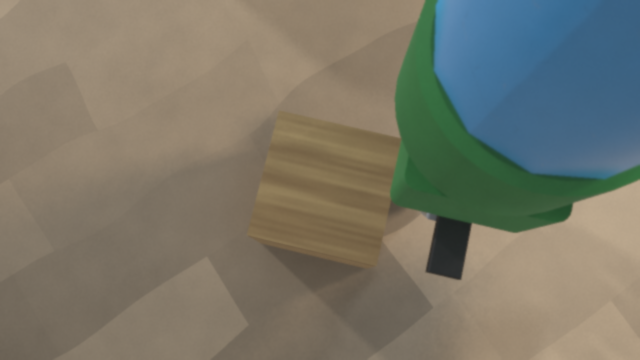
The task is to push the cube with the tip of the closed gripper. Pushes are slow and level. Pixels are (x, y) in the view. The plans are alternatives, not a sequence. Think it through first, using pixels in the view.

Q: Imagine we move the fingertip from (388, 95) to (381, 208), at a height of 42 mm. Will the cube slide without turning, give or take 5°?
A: Center of mass: (326, 195)
Looking along the push, its line passes 24 mm left of the center of mass.
Pushing on the left turns it clockwise.
Answer: No.

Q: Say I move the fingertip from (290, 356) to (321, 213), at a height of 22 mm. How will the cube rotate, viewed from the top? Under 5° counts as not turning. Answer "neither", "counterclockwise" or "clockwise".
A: Center of mass: (326, 195)
The line of the push goes through the center of mass.
That leaves almost no lever to turn it.
Answer: neither

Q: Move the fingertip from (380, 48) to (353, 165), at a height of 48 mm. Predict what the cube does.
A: Center of mass: (326, 195)
Looking along the push, its line passes 9 mm left of the center of mass.
Pushing on the left turns it clockwise.
Answer: It slides, and turns clockwise by about 5° (seen from above).
